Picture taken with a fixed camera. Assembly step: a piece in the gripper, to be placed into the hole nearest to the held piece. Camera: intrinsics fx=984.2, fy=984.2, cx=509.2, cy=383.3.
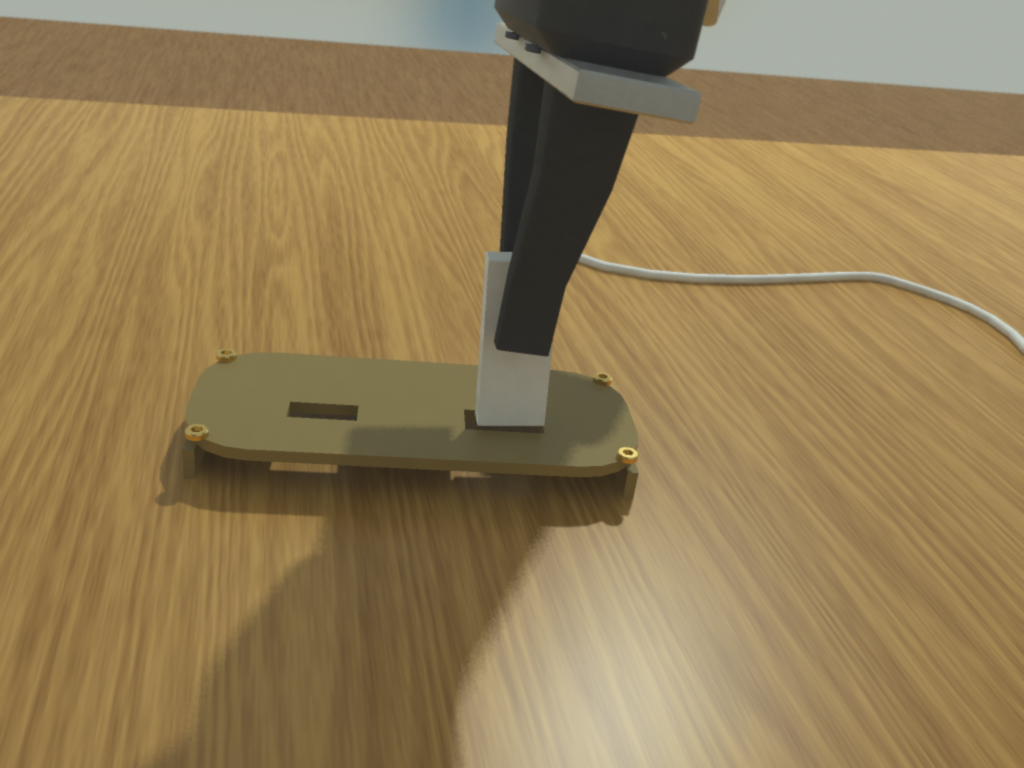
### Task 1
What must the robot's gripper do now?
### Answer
Swing the piece's top 2° right and 2° closer to the camera, pivoting on its tip. Twist it 3° clockwise, as seen from its top. Shift the piece 1.5 mm left and 2.0 mm farther from the camera. Then slide it straight in.
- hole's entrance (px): (503, 421)
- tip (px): (509, 420)
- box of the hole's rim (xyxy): [463, 409, 544, 433]
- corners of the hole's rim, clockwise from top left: (463, 409), (540, 413), (544, 433), (465, 429)
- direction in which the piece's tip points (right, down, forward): [-0.07, 0.90, 0.44]
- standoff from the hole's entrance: 1.8 mm
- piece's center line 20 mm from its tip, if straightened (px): (517, 356)
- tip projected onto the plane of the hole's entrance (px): (508, 425)
